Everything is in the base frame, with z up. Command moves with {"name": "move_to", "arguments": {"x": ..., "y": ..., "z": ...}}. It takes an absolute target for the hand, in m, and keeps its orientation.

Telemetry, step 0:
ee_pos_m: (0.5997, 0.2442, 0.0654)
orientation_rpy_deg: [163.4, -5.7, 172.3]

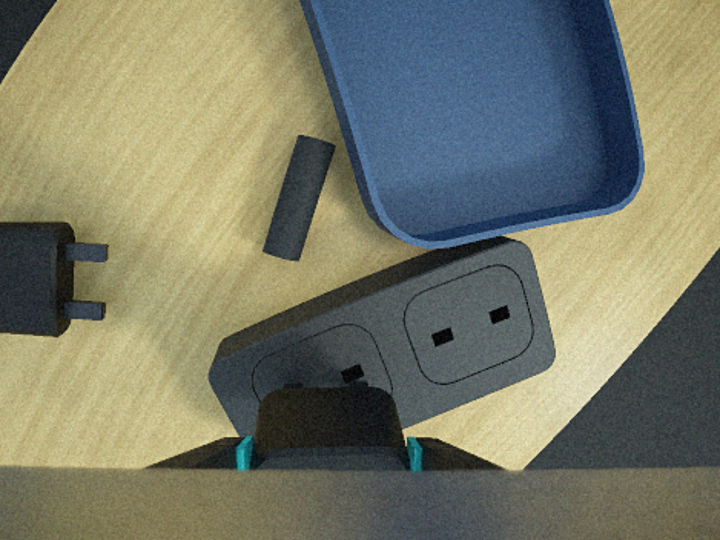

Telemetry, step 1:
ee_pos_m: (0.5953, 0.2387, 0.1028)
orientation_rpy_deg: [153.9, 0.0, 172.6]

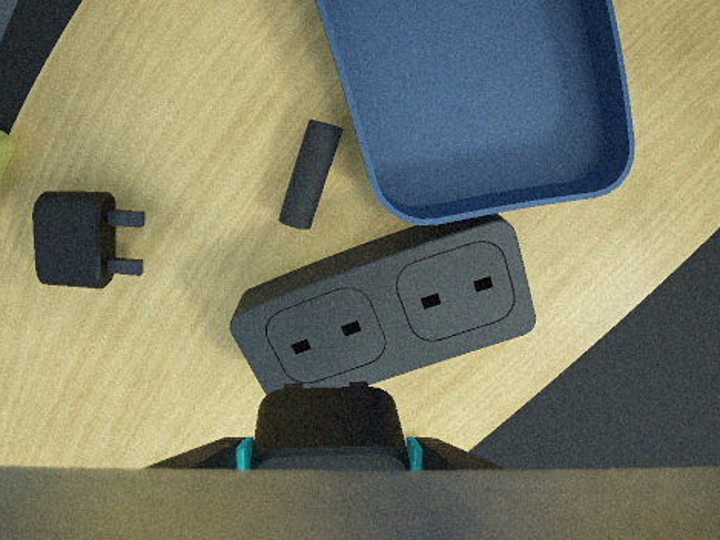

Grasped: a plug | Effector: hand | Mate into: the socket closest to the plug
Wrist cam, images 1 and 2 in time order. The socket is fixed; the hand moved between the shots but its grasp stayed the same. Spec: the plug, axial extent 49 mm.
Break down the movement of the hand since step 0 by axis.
(-0.0044, -0.0055, 0.0374)
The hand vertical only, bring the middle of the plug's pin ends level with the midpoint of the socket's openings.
{"name": "move_to", "arguments": {"x": 0.5953, "y": 0.2387, "z": 0.0647}}
